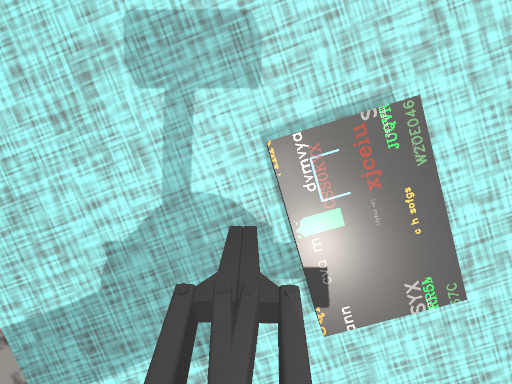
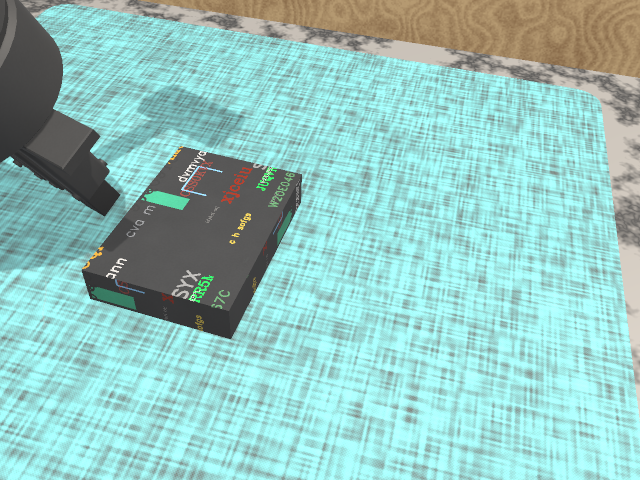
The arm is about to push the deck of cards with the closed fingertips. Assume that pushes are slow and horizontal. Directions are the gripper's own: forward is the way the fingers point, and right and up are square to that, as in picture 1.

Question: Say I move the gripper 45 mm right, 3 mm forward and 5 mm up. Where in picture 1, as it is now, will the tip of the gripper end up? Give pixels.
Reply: [331, 225]

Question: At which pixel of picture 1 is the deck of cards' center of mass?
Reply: [361, 218]

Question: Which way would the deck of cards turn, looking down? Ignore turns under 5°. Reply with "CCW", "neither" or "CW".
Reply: neither
